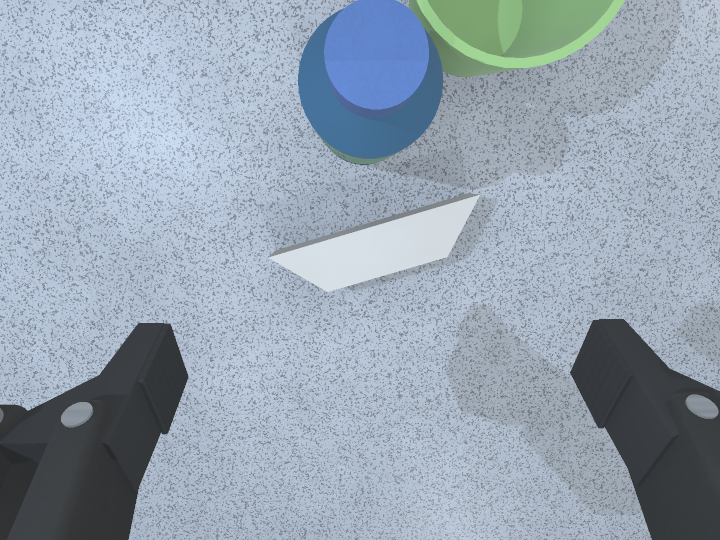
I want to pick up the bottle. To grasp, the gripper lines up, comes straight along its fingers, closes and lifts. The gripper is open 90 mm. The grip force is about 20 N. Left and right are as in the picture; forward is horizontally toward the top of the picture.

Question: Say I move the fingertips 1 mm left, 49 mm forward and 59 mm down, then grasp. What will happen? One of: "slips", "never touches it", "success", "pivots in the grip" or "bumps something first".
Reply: slips

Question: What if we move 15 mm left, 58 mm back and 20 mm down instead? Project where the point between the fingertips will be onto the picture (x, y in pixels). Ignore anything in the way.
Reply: (326, 508)

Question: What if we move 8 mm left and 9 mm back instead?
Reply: (348, 387)

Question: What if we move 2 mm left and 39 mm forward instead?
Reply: (375, 171)

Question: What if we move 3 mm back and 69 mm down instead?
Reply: (369, 288)

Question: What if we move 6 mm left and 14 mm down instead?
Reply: (353, 328)

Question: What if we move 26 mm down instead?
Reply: (375, 314)

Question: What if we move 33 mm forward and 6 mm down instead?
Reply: (381, 197)

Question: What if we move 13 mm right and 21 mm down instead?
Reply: (424, 319)
